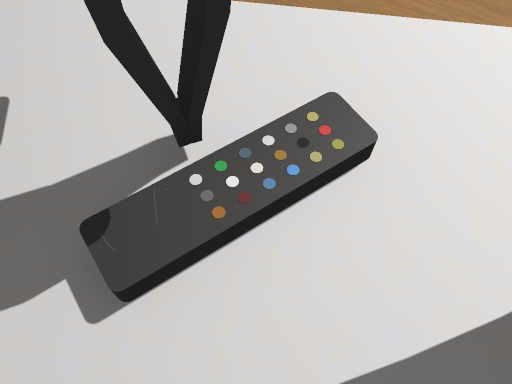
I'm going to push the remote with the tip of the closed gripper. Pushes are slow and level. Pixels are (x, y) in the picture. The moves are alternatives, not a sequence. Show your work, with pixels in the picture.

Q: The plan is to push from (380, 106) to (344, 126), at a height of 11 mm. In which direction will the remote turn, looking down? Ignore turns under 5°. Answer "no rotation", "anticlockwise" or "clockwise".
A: Center of mass: (238, 186)
Looking along the push, its line passes 1 mm left of the center of mass.
That leaves almost no lever to turn it.
Answer: no rotation

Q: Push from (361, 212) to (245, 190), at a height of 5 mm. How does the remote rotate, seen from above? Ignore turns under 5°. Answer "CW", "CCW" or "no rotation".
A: Center of mass: (238, 186)
Looking along the push, its line passes 1 mm right of the center of mass.
The fingertip meets that side 44° from head-on, so it slides along it, and the force ends up right of the center of mass.
That turns it counterclockwise.
Answer: CCW

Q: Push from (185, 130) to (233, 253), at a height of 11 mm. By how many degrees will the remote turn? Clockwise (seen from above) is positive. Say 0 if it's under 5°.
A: Center of mass: (238, 186)
Looking along the push, its line passes 17 mm right of the center of mass.
Pushing on the right turns it counterclockwise.
Answer: -40

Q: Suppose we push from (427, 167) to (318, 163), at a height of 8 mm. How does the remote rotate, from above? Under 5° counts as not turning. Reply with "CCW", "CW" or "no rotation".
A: Center of mass: (238, 186)
Looking along the push, its line passes 18 mm right of the center of mass.
Pushing on the right turns it counterclockwise.
Answer: CCW

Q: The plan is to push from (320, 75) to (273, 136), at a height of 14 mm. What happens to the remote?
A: Center of mass: (238, 186)
Looking along the push, its line passes 1 mm right of the center of mass.
The fingertip meets that side 67° from head-on, so it slides along it, and the force ends up left of the center of mass.
That turns it clockwise.
Answer: It slides, and turns clockwise by about 10° (seen from above).
